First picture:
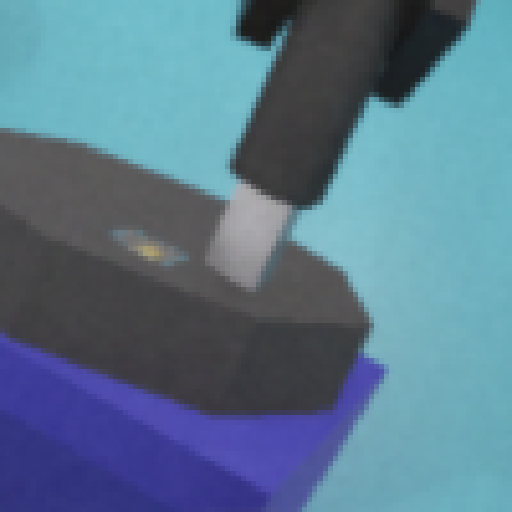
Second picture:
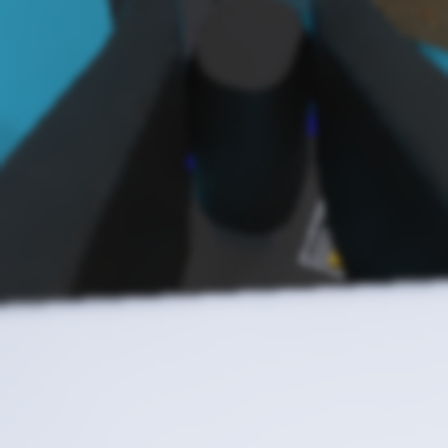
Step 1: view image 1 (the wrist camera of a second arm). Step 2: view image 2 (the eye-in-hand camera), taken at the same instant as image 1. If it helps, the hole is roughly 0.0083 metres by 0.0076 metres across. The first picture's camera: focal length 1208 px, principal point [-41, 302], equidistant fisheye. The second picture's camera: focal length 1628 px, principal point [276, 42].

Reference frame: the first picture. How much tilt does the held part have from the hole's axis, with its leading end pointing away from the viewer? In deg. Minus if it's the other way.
3.1
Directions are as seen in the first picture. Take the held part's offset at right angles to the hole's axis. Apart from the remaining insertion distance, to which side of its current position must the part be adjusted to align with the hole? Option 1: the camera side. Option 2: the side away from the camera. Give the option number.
2
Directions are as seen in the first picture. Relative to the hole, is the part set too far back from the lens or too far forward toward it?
Too far forward toward the lens, 0.9 mm.
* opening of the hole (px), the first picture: [148, 246]
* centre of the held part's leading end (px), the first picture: [234, 273]
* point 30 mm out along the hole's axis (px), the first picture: [237, 22]
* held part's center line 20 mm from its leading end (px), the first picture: [301, 127]
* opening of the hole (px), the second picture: [345, 238]
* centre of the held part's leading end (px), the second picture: [252, 219]
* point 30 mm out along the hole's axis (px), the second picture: [365, 149]
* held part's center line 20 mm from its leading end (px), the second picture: [251, 151]
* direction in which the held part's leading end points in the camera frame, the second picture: [-0.01, 0.46, 0.89]
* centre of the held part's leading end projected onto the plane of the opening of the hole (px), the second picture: [252, 223]
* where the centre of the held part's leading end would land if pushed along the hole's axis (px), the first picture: [230, 283]
